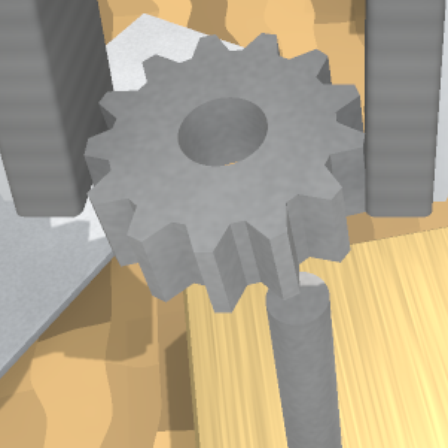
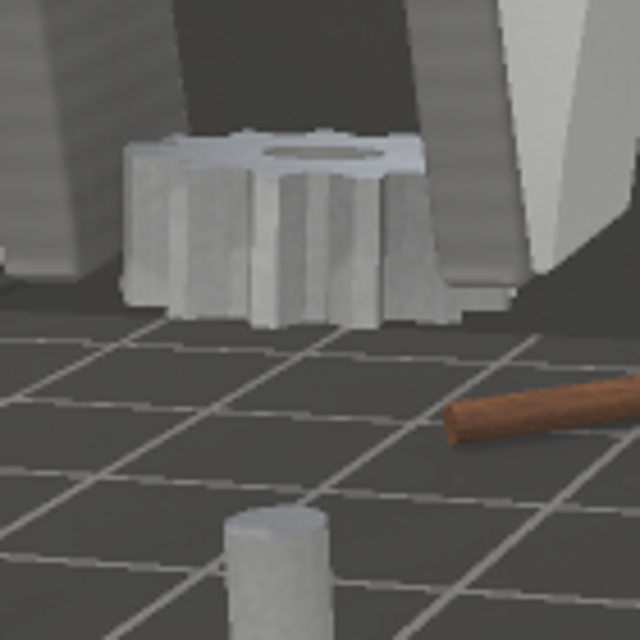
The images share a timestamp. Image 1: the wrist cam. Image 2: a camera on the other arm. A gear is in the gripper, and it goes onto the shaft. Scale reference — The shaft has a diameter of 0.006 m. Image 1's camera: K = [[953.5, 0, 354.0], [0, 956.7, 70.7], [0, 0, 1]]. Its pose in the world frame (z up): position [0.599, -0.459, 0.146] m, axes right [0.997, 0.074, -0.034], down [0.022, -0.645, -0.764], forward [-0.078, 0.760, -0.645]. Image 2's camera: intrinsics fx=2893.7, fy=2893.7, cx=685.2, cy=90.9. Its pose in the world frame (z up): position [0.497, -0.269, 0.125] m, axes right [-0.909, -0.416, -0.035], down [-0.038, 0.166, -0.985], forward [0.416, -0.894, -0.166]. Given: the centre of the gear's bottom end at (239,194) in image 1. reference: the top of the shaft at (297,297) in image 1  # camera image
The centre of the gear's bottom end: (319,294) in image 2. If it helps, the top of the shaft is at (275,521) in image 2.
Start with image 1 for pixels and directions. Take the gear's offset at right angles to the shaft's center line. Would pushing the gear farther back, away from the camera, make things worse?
Yes
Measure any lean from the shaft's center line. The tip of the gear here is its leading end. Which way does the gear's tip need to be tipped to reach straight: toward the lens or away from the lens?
Toward the lens, by 5°.
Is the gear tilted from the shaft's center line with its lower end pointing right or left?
right
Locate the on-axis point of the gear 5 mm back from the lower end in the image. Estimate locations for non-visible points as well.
(229,156)
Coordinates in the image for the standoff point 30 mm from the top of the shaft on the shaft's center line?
(267,44)
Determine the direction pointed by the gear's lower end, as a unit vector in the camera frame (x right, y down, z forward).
[0.07, 0.70, 0.71]
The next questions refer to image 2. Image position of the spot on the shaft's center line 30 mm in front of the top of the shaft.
(244,11)
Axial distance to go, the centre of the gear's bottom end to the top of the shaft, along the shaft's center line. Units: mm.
13.8 mm
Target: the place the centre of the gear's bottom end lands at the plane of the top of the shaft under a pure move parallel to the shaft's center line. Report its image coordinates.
(333,528)
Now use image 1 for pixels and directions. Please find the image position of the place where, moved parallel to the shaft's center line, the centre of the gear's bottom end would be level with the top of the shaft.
(255,295)
